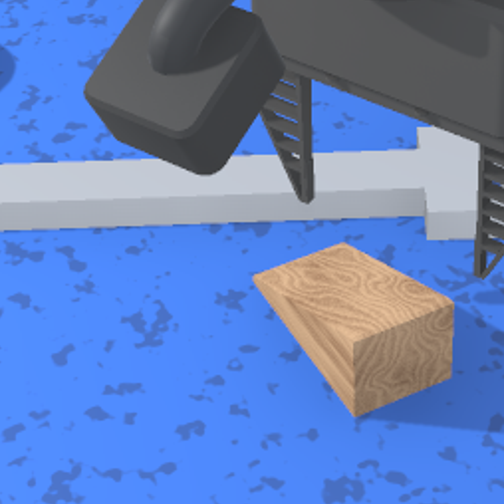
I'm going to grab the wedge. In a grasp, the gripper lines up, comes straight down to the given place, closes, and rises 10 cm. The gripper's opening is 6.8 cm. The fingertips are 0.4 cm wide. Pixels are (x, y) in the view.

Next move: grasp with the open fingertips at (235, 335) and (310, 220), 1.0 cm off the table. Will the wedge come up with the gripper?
No
